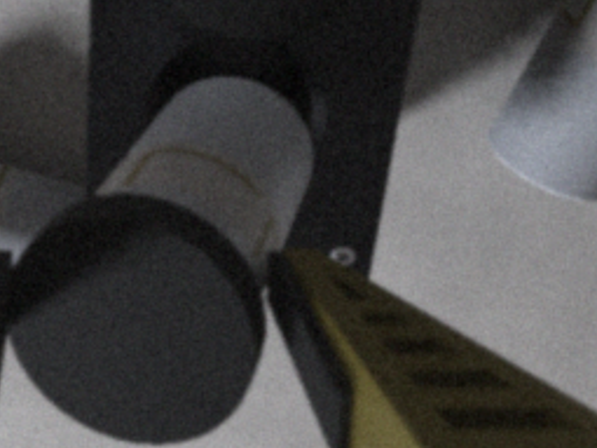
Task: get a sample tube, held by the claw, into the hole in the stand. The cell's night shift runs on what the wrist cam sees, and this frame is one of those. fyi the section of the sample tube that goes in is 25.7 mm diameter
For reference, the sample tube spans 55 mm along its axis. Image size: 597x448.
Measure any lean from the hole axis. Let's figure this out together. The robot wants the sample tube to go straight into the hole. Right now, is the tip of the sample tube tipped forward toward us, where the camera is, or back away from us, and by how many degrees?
Back away from us, 5 degrees.
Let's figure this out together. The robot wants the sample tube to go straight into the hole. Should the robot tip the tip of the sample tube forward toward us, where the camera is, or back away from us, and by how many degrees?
Forward toward us, 5 degrees.
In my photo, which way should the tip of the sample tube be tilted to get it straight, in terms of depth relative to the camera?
Toward the camera
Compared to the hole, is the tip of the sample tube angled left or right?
Right.
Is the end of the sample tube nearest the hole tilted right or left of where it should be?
right
